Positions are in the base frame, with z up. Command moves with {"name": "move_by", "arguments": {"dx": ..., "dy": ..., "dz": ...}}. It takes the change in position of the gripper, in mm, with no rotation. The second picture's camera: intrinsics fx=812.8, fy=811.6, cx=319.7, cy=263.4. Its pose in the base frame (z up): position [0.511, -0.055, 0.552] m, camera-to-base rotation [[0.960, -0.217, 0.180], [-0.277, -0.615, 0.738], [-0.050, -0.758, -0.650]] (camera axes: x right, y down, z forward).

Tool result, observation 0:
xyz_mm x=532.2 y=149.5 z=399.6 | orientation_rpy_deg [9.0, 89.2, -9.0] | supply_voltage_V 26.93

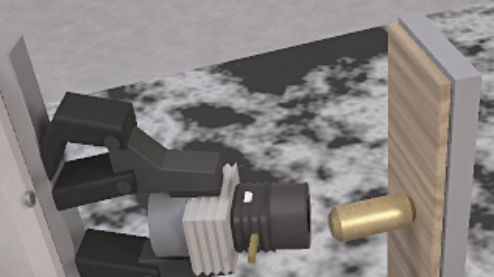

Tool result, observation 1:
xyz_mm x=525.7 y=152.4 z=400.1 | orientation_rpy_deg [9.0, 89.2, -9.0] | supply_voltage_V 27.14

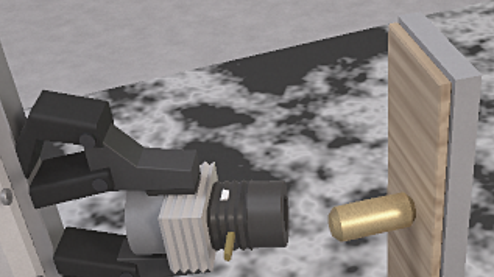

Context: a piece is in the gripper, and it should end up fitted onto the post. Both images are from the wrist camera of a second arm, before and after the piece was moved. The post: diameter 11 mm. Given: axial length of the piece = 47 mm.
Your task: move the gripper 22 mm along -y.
{"name": "move_by", "arguments": {"dx": 0.0, "dy": -22.0, "dz": 0.0}}
